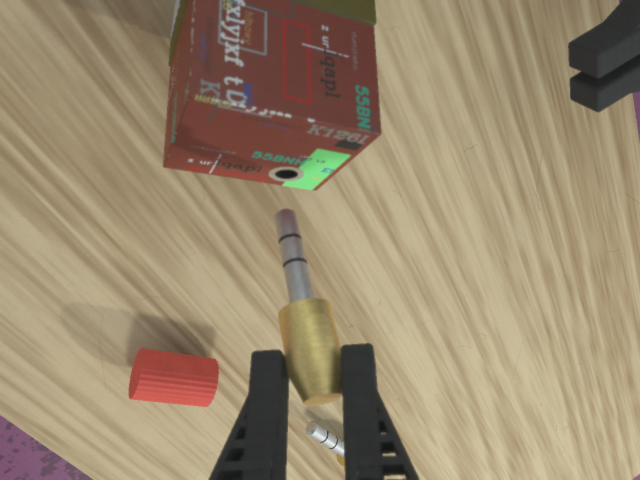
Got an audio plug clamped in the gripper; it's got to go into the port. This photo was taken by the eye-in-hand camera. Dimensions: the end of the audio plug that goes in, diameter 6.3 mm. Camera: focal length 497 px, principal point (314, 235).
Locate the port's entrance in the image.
(286, 174)
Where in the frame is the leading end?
(284, 213)
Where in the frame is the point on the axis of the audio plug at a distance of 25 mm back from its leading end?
(300, 292)
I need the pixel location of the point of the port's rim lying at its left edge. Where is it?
(274, 174)
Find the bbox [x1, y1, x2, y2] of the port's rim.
[274, 169, 298, 178]
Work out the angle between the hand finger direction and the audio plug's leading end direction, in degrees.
12
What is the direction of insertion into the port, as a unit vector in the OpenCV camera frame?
[-0.02, -0.95, 0.30]
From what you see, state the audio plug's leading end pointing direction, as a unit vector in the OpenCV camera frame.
[-0.19, -0.82, 0.53]
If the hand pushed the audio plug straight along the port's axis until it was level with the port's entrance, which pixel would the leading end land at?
(284, 174)
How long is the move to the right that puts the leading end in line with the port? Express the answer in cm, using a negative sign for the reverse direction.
0.1
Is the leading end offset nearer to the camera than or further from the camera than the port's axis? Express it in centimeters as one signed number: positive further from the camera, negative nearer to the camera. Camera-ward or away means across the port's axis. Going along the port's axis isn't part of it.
0.0
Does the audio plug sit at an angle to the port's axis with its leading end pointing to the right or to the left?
left
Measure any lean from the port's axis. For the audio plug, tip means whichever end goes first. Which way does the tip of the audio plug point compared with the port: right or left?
Left
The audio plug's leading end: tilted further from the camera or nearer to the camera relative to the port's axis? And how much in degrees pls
16 deg further
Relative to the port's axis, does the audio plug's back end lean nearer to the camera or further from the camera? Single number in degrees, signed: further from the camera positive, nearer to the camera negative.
-16
